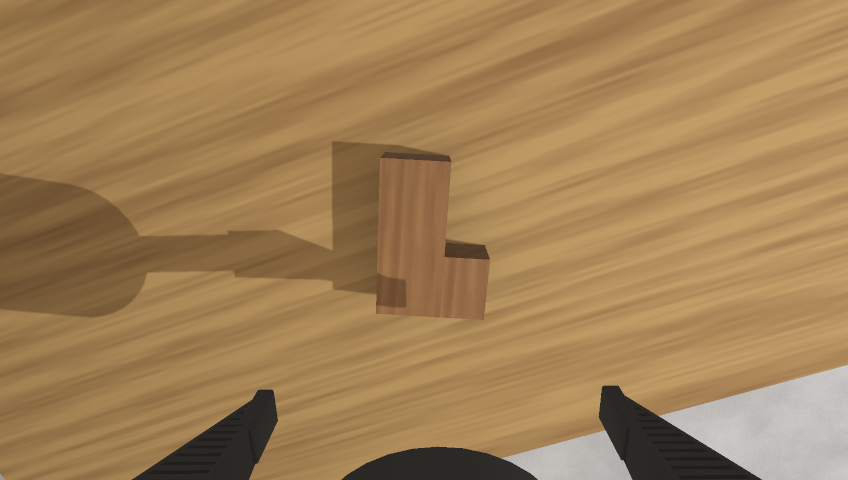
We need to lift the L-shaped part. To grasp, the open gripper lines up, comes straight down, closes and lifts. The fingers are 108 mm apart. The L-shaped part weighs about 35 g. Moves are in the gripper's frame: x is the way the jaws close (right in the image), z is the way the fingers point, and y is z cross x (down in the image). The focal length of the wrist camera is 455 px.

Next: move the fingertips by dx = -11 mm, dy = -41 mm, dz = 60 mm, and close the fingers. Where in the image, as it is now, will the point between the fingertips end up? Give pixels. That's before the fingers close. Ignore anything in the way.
[408, 235]

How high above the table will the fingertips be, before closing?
24 mm

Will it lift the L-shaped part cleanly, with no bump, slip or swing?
No.

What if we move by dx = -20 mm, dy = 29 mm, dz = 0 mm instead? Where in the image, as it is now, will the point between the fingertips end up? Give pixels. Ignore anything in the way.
[382, 474]

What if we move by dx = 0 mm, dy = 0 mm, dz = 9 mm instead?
[436, 386]

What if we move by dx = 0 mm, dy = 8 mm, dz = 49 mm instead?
[435, 347]

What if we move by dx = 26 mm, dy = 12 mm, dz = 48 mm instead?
[494, 357]

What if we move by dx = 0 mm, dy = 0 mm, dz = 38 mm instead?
[435, 343]

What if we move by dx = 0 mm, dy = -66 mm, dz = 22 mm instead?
[432, 196]

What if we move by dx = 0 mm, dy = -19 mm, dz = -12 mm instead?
[436, 375]
